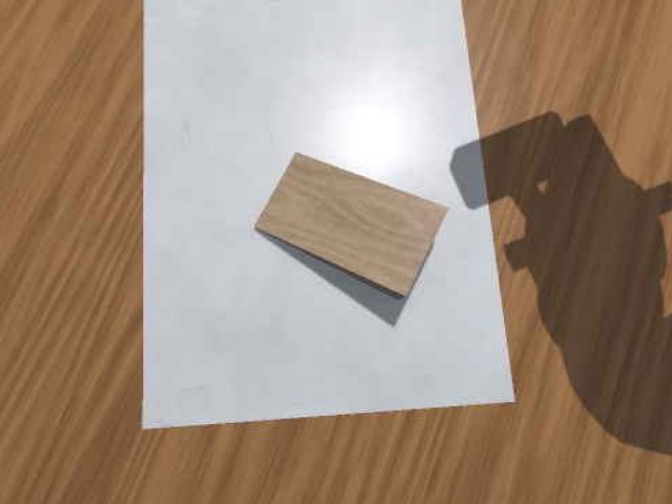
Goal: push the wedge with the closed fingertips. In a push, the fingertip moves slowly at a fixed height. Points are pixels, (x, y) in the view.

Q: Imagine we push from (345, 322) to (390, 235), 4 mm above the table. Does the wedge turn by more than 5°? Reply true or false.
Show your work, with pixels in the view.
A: In the view, it goes mostly up.
The center of mass is at (365, 230).
The push's line passes right of the center of mass.
Pushing up, right of the center of mass, turns it counterclockwise.
Answer: true
